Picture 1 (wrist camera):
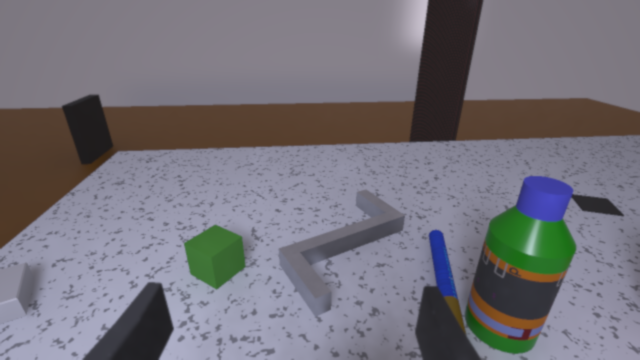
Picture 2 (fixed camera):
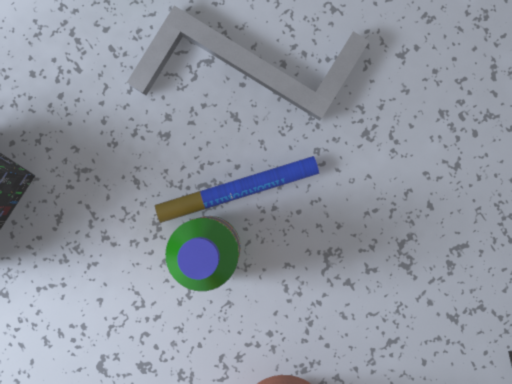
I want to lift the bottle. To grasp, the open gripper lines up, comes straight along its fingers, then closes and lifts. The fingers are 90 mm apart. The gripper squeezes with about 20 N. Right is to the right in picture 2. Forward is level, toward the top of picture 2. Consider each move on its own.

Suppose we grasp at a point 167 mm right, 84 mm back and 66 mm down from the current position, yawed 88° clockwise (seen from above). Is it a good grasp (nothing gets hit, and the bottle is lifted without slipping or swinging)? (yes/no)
yes

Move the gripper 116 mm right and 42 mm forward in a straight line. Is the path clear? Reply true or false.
true

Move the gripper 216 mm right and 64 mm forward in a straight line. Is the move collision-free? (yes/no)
yes
